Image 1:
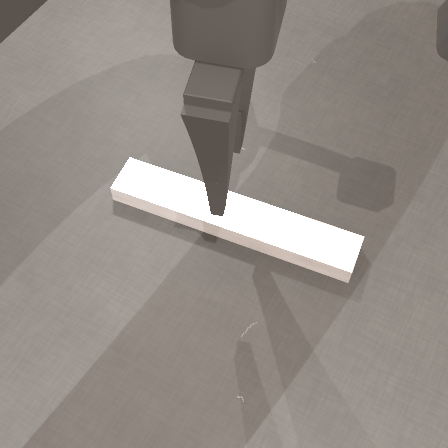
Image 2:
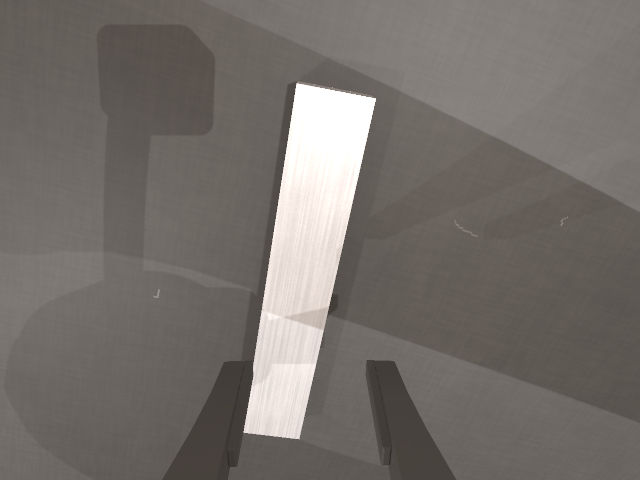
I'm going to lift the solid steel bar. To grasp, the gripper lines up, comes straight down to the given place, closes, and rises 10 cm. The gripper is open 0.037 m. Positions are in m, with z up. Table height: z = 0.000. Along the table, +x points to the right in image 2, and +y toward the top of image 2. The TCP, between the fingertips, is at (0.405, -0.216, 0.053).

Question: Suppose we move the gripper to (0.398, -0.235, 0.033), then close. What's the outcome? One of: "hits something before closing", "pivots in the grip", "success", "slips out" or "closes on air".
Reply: closes on air

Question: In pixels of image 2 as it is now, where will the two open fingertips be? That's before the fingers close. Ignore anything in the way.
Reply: (244, 370) and (339, 370)
